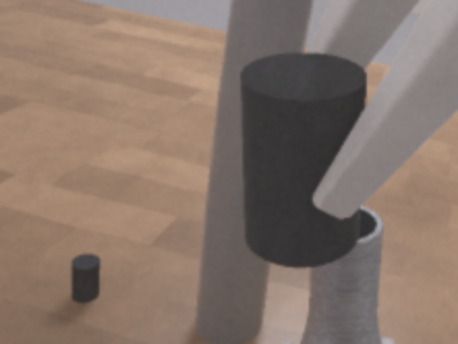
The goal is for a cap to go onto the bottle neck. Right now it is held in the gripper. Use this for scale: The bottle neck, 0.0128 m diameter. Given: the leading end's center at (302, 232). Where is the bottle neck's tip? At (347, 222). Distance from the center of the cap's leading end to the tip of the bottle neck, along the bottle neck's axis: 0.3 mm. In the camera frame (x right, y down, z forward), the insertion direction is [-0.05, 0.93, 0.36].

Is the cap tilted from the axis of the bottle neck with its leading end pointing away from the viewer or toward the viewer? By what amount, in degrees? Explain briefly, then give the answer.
If it were straight, the cap would be seen about 56° from end-on
It's seen about 55° from end-on
Its back end leans 56 - 55 = 1° toward the viewer, so its leading end points away from the viewer
Answer: Away, 1°
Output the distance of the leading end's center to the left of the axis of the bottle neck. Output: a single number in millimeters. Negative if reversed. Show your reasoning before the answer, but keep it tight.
Leading end at (302, 232), bottle neck at (347, 222)
Gap along the axis ≈ 0.3 mm
Pushed straight on, it lands at (302, 234)
Its miss has a component of 44.8 px to the left
Scale that way ≈ 5.75 px/mm
Offset = 44.8 / 5.75 = 7.8 mm
Answer: 7.8
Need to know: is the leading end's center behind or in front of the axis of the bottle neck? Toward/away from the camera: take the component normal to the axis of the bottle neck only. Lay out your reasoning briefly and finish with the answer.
Leading end at (302, 232), bottle neck at (347, 222)
Gap along the axis ≈ 0.3 mm
Pushed straight on, it lands at (302, 234)
Its miss has a component of 12.7 px toward the viewer
Scale that way ≈ 3.28 px/mm
Offset = 12.7 / 3.28 = 3.9 mm
Answer: In front
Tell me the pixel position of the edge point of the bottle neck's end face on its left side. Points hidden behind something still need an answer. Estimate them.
(311, 221)
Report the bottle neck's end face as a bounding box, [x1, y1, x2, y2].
[311, 203, 383, 244]
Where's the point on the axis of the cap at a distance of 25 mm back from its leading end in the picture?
(304, 99)
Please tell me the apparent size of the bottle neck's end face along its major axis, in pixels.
72 px
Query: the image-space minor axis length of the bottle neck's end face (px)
41 px
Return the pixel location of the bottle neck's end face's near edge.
(347, 244)
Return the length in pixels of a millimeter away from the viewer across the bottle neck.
3.2
